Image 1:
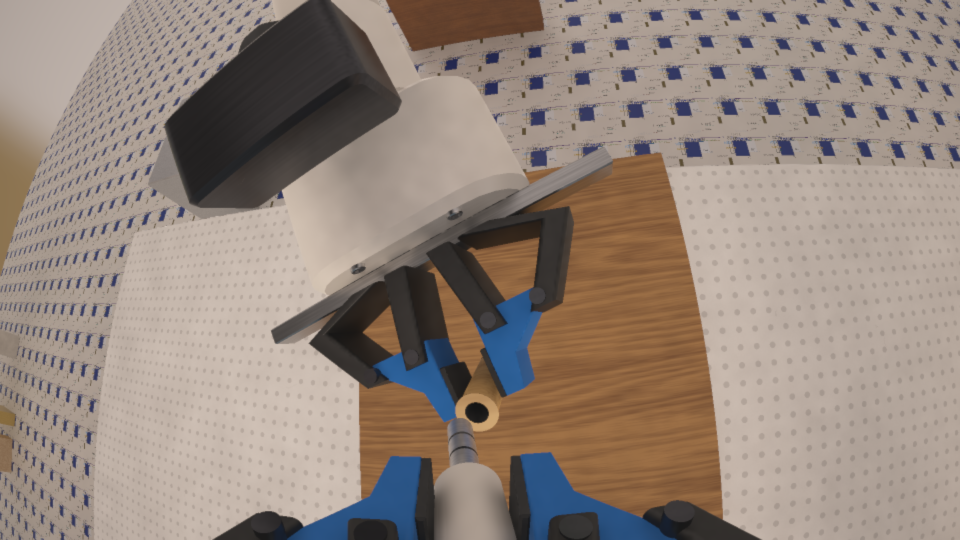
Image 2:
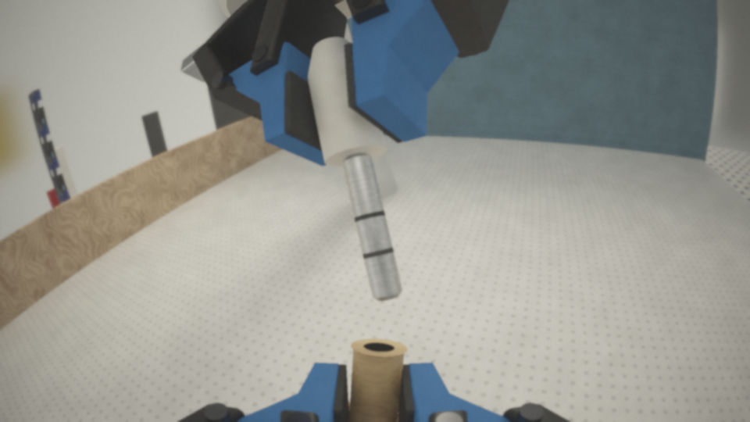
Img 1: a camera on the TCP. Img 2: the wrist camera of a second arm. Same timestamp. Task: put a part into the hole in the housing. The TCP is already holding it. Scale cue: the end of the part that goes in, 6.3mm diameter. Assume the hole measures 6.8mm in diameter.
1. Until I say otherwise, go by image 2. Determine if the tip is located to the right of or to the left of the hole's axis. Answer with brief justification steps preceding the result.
Tip at [388, 298], hole at [379, 347]
Gap along the axis ≈ 11.4 mm
Pushed straight in, it lands at [384, 351]
Its miss has a component of 5.7 px right
Scale that way ≈ 4.75 px/mm
Offset = 5.7 / 4.75 = 1.2 mm
=> Right
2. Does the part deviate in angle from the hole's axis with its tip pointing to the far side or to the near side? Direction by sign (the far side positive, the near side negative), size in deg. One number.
-1
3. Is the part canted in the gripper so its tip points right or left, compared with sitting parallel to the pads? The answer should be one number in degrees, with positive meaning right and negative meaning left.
+4
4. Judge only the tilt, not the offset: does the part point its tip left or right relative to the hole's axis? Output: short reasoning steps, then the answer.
Tip at [388, 298]
50 mm back along its center line: [337, 73]
If it were straight, that would be at [403, 65]
The difference has a component of 66.3 px left
At about 4.5 px/mm, that's 66.3 / 4.5 = 14.7 mm
Its back end leans asin(14.7 / 50) = 17° that way, so its tip points right
=> Right
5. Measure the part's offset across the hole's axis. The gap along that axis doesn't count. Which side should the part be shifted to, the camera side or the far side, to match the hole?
The far side, 2.5 mm.
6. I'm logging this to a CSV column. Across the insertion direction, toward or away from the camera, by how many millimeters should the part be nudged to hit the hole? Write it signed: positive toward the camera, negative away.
-2.5
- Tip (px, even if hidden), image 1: [459, 427]
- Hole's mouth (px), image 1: [476, 412]
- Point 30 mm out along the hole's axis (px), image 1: [450, 477]
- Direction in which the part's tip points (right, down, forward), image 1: [-0.09, -0.09, 0.99]
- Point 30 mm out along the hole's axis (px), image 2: [389, 207]
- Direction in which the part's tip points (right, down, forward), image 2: [0.23, 0.97, -0.10]
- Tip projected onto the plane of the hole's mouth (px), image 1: [469, 406]
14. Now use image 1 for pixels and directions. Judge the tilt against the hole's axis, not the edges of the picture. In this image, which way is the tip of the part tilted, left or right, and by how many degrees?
Left, 13 degrees
